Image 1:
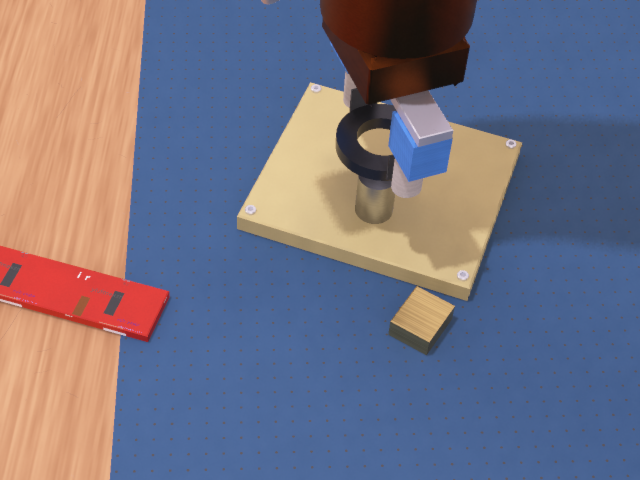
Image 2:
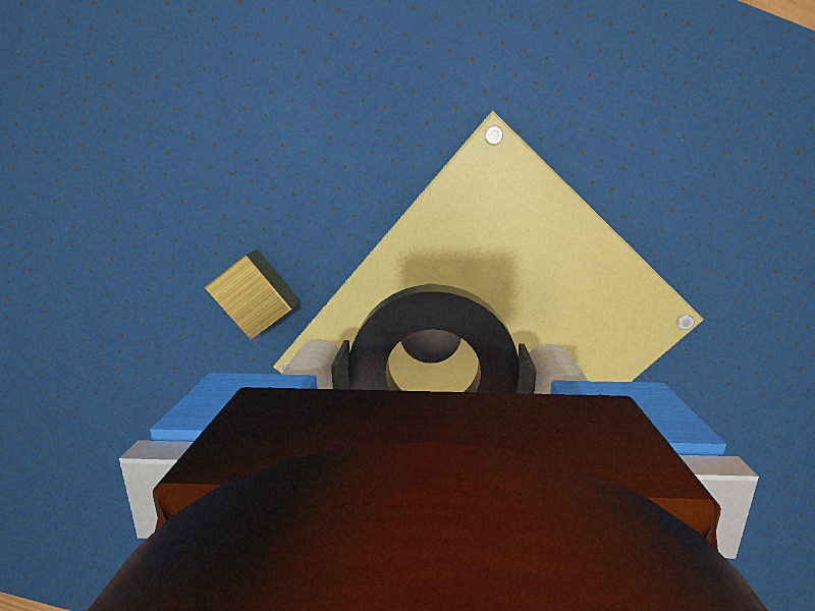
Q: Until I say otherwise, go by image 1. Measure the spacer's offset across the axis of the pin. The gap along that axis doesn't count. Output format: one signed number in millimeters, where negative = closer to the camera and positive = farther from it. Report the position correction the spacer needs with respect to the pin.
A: -1.2
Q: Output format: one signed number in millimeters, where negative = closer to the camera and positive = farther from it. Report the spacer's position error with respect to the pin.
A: 1.2
